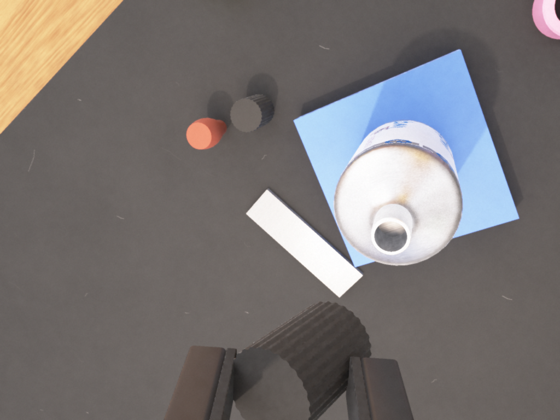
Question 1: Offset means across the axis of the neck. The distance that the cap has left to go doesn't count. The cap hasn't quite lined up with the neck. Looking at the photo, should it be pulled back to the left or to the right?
It should be pulled back to the right.
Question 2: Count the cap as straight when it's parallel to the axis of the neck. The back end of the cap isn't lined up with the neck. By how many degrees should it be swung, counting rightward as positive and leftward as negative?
+20°
